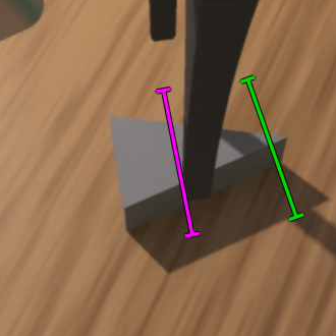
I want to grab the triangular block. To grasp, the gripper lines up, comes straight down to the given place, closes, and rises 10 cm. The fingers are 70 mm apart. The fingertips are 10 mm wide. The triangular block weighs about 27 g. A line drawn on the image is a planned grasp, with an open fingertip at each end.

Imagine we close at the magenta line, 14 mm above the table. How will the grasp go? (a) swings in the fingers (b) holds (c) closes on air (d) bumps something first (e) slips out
b
